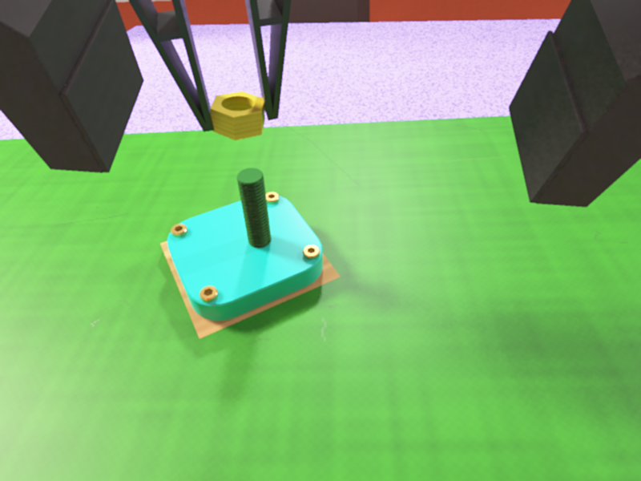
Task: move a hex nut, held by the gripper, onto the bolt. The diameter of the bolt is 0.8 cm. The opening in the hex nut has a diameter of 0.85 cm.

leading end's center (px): (239, 126)
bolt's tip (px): (249, 175)
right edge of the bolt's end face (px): (262, 173)
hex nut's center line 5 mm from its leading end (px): (238, 109)
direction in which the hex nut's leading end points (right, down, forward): [-0.06, 0.75, 0.66]
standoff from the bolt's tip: 17 mm
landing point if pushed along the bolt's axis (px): (247, 177)

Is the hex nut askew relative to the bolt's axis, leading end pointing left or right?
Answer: left

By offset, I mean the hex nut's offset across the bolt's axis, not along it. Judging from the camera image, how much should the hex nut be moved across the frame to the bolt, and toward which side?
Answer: 1 mm toward the right

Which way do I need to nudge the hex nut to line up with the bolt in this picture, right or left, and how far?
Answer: Right, 1 mm

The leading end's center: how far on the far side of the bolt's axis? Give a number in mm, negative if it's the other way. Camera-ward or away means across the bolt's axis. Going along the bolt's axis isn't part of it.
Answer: -1

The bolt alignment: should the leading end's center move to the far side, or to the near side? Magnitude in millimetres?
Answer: far side, 1 mm
